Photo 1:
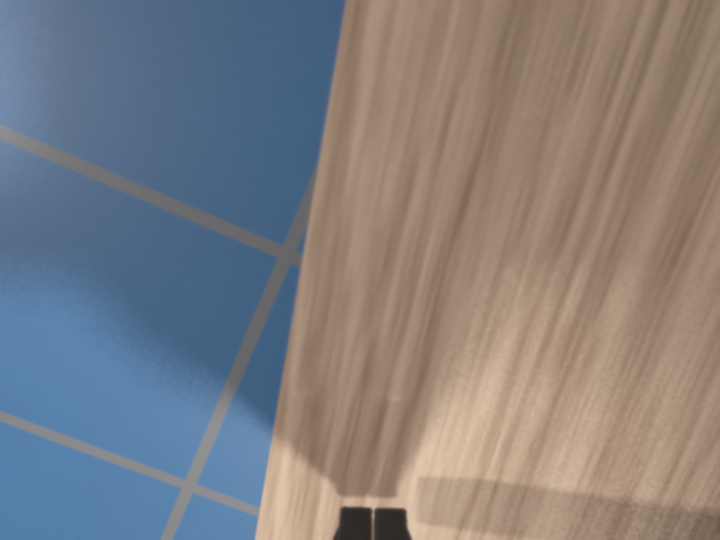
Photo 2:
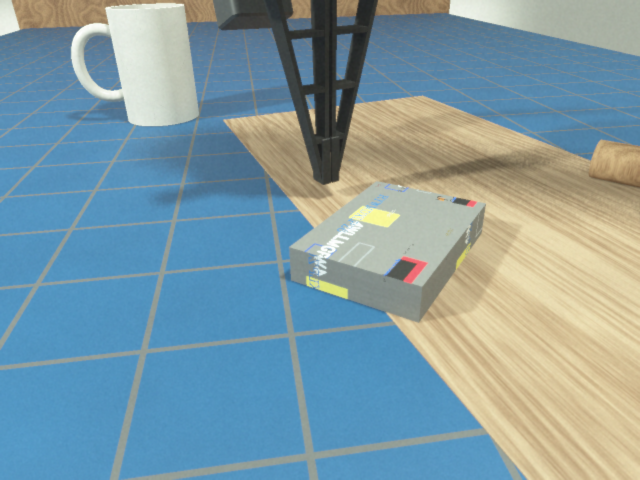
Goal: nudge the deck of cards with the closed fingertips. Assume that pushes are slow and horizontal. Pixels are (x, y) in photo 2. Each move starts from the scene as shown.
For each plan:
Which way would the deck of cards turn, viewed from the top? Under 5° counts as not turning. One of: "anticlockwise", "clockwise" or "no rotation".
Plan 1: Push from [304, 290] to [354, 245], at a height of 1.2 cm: clockwise
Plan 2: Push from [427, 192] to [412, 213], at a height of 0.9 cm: no rotation
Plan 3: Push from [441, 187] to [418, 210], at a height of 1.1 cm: no rotation
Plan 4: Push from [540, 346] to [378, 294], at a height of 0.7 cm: clockwise
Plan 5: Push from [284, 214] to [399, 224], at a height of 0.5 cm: clockwise
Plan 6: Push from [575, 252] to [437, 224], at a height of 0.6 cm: anticlockwise
